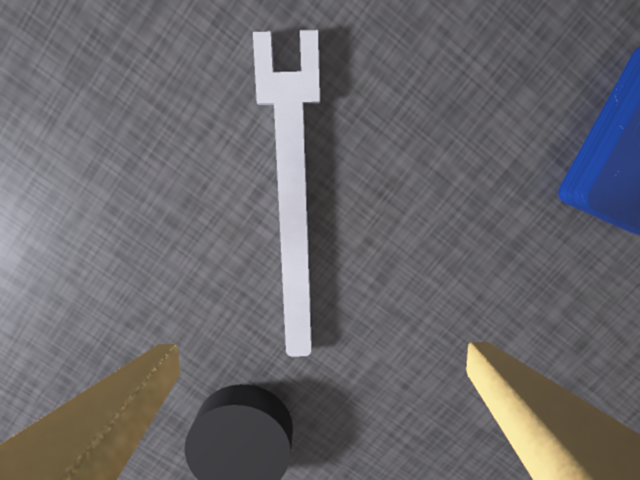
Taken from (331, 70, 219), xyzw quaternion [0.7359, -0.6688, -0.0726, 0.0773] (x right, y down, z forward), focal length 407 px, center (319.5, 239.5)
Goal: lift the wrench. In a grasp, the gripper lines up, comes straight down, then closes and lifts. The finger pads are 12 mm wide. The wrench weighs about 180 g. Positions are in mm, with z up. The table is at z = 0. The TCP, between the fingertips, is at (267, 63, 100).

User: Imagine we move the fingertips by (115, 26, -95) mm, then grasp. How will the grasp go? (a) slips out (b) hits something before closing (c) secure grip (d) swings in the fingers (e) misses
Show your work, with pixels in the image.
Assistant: Open fingertips: (198, 43) and (386, 41)
Their height above the table: 4 mm
Way in: clear.
The fingers overlap it by 4 mm from their tips.
Width at the pads: 30 mm
Once gripped, the pads press on it head-on.
Weight: about 180 g
Center of mass: (292, 191), 73 mm horizontally from the middle of where it's gripped
The pads can hold that.
Answer: c
